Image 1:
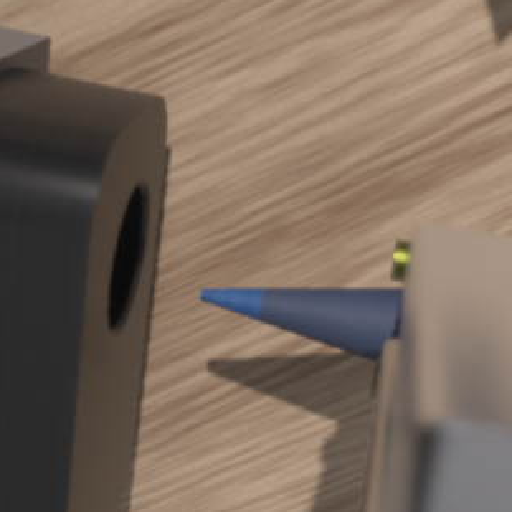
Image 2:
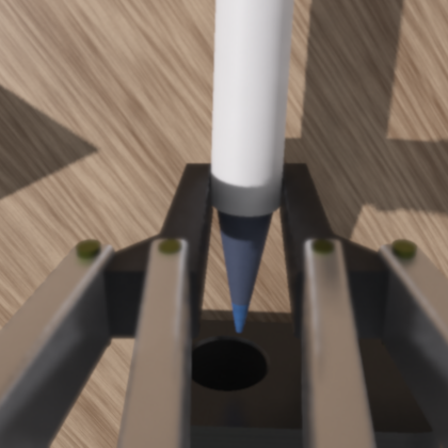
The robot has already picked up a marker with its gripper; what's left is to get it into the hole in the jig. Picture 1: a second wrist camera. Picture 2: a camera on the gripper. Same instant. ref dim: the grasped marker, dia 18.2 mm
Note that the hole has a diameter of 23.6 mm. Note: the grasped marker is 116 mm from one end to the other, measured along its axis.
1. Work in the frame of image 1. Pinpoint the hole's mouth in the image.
[130, 257]
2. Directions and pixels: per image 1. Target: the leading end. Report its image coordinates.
[201, 294]
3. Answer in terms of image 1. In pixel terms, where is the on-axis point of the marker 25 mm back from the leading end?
[354, 320]
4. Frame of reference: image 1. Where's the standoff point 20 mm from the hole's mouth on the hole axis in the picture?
[256, 279]
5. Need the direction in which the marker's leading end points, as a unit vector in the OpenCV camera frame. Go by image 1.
[-0.97, -0.17, -0.15]
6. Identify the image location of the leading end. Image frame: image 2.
[239, 330]
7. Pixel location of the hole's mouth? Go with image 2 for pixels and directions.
[226, 361]
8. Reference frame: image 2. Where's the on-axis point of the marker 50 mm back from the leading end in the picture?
[247, 161]
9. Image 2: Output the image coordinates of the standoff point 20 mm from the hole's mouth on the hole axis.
[229, 301]
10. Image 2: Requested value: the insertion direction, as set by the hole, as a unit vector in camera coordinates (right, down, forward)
[-0.04, 0.95, 0.31]
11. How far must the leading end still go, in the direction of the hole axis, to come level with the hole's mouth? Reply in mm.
12 mm
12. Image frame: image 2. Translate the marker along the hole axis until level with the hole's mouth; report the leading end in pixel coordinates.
[237, 366]
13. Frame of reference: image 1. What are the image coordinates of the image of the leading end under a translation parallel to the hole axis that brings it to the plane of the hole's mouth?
[124, 281]
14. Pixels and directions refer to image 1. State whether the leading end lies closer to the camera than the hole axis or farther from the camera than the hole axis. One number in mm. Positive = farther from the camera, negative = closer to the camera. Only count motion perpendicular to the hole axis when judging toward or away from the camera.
0
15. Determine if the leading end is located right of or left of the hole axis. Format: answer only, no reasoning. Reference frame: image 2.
Right
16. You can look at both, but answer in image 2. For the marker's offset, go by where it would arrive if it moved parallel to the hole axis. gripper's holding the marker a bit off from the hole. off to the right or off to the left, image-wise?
to the right
